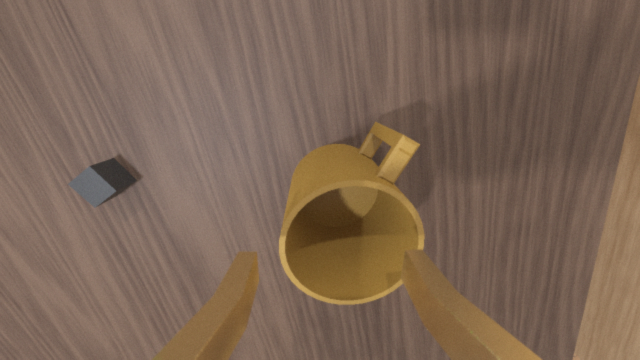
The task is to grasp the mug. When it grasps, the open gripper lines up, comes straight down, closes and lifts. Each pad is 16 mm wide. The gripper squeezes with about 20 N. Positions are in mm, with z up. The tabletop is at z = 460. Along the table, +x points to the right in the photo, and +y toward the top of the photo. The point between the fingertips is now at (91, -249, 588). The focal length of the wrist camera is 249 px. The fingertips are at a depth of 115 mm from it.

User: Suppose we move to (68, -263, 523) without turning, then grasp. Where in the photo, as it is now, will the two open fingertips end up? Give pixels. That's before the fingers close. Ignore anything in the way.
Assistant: (245, 223) and (338, 223)

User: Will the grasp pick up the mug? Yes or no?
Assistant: Yes

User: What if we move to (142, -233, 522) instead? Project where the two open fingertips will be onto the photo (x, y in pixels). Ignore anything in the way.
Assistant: (349, 181) and (443, 181)

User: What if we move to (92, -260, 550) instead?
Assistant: (273, 239) and (380, 238)

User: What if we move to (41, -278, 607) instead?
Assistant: (133, 357) and (294, 352)
